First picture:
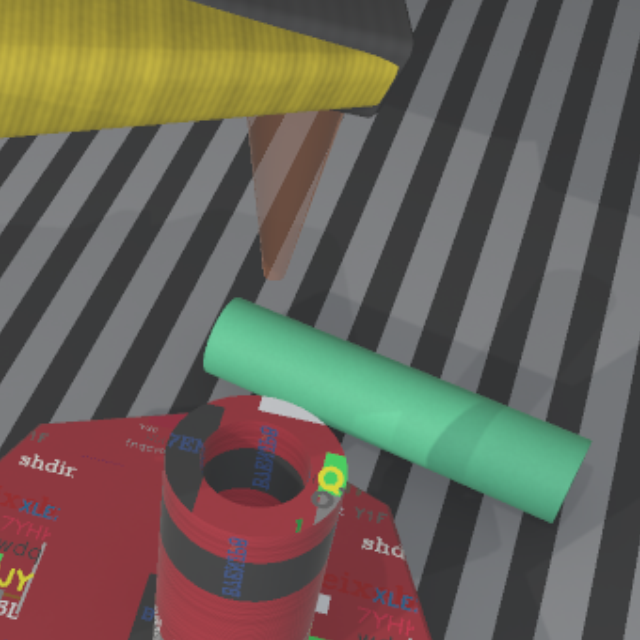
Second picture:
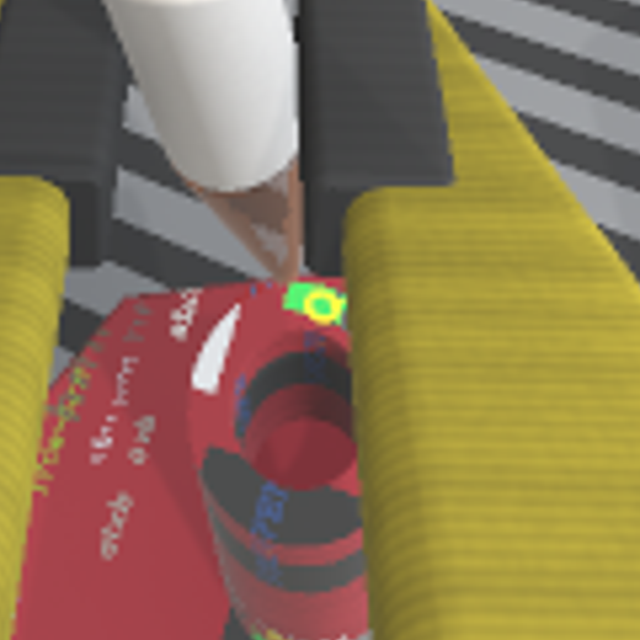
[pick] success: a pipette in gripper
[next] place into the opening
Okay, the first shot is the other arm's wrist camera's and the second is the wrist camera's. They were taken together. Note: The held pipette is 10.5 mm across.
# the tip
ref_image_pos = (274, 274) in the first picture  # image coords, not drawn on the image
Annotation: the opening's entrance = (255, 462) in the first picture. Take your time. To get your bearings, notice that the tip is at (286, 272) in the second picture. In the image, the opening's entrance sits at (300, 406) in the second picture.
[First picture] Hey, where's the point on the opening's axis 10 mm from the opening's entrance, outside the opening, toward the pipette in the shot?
(263, 408)

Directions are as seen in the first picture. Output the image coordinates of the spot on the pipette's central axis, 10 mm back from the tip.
(284, 190)

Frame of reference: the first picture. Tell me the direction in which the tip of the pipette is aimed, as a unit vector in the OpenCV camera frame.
[0.05, 0.73, 0.68]

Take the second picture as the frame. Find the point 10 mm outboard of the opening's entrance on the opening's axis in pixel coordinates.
(296, 363)

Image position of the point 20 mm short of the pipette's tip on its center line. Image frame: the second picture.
(245, 147)

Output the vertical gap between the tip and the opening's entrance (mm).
30.8

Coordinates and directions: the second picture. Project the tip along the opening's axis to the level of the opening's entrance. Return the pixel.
(300, 417)

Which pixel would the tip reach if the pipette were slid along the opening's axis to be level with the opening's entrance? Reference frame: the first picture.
(247, 462)

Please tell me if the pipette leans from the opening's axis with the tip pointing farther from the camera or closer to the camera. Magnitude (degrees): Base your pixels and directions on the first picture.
6° closer

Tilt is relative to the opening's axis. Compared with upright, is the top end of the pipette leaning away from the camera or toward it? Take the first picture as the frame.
away
